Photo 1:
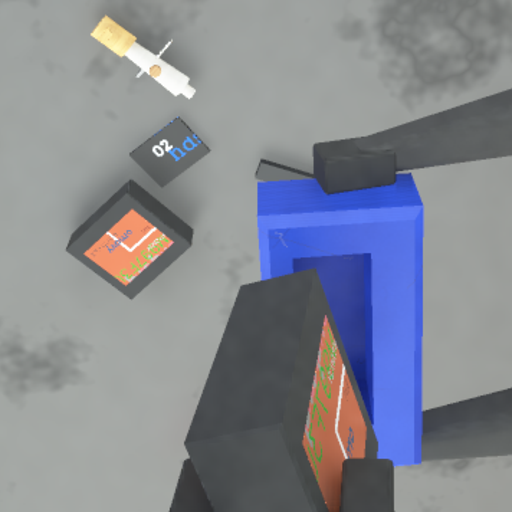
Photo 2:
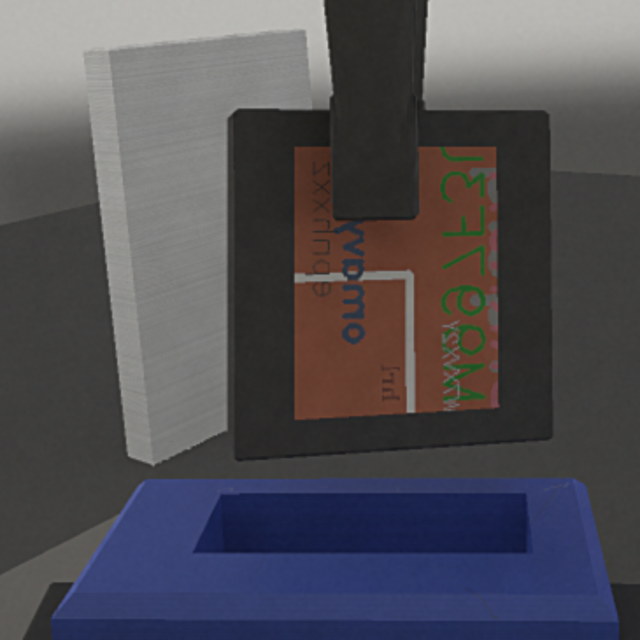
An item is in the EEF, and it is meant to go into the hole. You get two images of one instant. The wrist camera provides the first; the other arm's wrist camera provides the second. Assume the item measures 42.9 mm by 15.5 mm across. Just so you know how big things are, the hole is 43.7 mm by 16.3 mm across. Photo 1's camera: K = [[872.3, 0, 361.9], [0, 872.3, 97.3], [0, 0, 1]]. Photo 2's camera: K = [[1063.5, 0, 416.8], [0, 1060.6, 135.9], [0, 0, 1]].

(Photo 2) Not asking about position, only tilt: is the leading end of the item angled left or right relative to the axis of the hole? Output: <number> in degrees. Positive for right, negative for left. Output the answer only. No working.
-1
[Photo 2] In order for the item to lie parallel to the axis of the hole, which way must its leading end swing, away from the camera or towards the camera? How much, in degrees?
9° away
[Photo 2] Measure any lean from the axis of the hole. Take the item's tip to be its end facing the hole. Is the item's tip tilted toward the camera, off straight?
Yes.
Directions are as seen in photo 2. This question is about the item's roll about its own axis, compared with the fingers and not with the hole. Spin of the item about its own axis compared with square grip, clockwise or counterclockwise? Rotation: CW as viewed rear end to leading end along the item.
counterclockwise
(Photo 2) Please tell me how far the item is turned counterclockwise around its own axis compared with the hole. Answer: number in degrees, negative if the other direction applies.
+16
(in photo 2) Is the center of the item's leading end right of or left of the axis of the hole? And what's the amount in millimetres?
3.1 mm right
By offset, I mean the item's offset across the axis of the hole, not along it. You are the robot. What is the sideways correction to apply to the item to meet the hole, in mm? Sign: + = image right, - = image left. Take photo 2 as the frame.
-3.1 mm
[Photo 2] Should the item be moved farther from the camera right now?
No
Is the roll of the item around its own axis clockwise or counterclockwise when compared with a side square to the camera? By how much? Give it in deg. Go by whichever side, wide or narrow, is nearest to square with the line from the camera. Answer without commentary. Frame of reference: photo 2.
11° counterclockwise
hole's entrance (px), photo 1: x=335, y=345
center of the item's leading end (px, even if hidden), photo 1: x=311, y=364
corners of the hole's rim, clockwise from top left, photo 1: x=292, y=258, x=371, y=252, x=373, y=424, x=301, y=431
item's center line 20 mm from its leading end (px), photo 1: x=299, y=433
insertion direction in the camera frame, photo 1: [-0.11, -0.33, 0.94]
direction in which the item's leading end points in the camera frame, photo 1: [0.06, -0.33, 0.94]
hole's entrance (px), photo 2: x=367, y=521
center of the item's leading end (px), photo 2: x=387, y=437
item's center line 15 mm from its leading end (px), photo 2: x=386, y=328
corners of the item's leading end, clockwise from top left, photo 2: x=231, y=434, x=514, y=416, x=547, y=440, x=238, y=461
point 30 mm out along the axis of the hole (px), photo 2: x=360, y=307
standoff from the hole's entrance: 9.7 mm
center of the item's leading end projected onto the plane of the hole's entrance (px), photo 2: x=389, y=502
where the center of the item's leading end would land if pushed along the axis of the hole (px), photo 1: x=309, y=336
